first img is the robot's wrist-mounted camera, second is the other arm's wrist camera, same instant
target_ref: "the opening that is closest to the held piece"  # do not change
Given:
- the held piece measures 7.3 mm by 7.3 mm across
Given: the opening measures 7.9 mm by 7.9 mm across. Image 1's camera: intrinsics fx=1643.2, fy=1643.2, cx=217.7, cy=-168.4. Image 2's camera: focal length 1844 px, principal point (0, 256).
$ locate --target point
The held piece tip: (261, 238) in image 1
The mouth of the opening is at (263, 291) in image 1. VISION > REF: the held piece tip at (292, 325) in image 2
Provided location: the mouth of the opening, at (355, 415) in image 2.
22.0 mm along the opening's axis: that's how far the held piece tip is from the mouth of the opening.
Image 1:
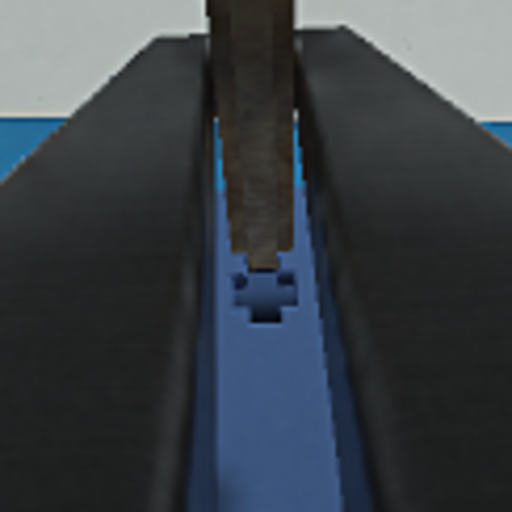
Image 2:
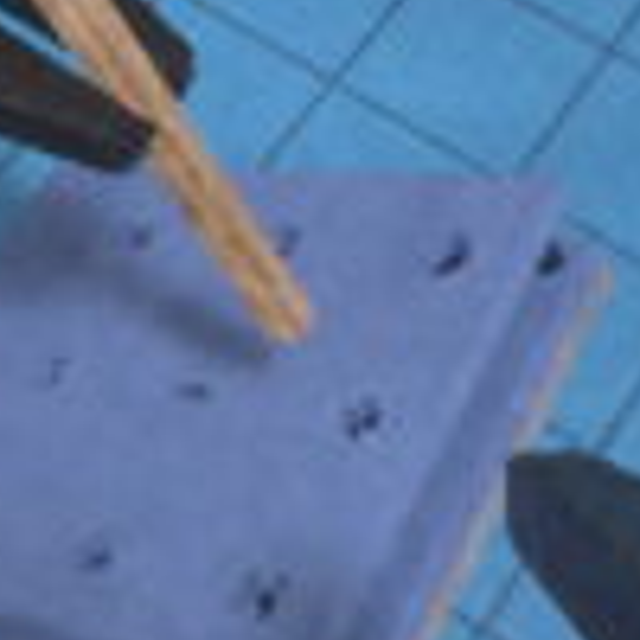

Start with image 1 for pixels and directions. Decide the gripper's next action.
It's lined up and straight, so slide it straight in.
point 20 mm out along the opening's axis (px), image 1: (260, 244)
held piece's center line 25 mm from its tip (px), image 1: (258, 162)
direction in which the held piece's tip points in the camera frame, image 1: [0.04, 0.53, 0.85]
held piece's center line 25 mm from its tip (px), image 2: (215, 212)
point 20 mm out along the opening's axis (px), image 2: (298, 332)
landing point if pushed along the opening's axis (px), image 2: (354, 416)
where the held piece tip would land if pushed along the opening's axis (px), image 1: (265, 291)
